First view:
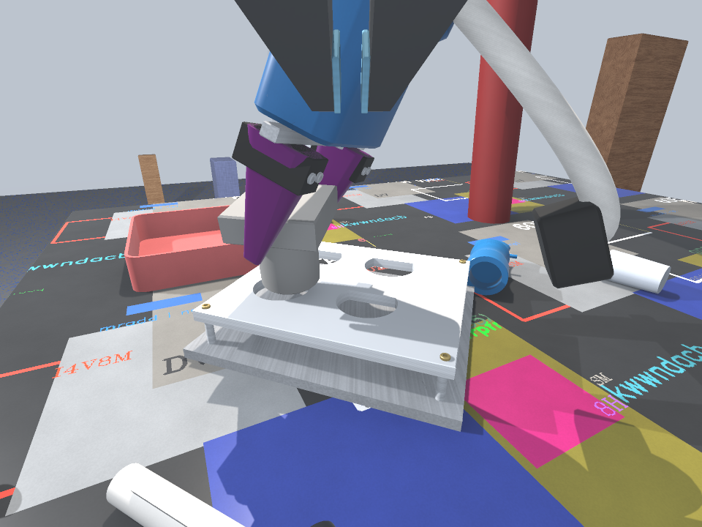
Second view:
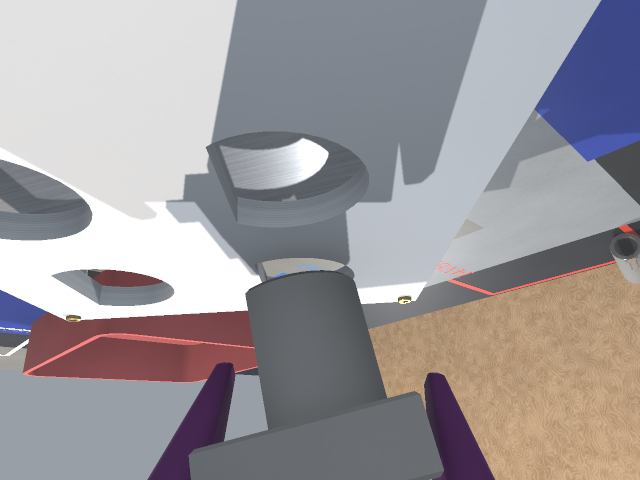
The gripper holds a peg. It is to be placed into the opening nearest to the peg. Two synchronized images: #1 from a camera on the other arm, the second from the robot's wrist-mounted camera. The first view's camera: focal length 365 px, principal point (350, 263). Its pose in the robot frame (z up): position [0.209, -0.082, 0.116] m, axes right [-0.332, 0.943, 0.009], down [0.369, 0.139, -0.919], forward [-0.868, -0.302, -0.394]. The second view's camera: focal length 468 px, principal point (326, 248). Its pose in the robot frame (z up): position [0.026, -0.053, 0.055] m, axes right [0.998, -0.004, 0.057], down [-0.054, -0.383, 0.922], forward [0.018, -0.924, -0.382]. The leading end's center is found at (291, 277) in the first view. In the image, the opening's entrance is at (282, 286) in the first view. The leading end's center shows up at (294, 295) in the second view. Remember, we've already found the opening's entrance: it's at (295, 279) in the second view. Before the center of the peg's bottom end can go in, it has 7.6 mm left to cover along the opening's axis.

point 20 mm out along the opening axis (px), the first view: (280, 258)
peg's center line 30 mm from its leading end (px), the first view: (286, 237)
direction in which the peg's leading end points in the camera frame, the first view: [0.01, 0.83, 0.55]
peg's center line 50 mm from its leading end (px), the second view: (332, 473)
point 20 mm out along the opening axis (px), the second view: (297, 341)
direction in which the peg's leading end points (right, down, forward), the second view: [-0.23, -0.88, 0.41]
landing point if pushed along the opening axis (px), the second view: (293, 272)
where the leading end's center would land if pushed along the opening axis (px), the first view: (291, 288)

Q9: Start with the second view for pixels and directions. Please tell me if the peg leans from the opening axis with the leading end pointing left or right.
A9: left

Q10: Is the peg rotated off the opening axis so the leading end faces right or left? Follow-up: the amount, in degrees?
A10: left, 10°

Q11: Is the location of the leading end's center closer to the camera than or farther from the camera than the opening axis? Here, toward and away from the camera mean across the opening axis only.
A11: closer

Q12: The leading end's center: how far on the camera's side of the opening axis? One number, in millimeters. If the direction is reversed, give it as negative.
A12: 7.2

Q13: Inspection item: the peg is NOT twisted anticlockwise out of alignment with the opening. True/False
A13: False

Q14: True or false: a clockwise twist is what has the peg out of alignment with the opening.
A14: False
